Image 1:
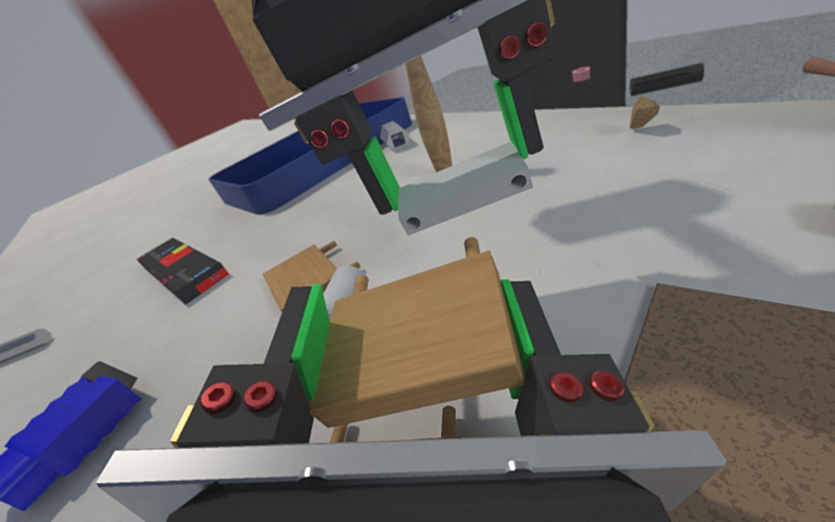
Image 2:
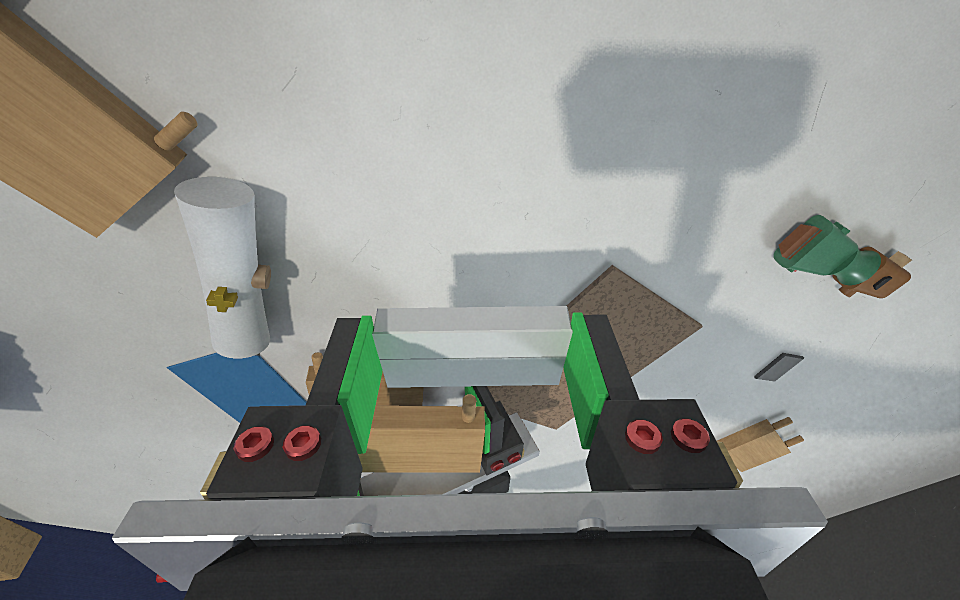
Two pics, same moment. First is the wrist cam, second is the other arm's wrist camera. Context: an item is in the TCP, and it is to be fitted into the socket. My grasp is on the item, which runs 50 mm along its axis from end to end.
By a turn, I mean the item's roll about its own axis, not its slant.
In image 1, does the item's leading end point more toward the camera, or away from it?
away

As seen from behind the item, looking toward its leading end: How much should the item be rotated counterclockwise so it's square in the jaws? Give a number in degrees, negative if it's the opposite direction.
-23

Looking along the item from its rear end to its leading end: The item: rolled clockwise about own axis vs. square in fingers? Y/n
no

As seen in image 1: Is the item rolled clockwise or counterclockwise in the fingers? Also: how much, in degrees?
counterclockwise, 23°

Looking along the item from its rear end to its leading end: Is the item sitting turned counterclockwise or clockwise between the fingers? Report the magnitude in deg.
counterclockwise, 23°
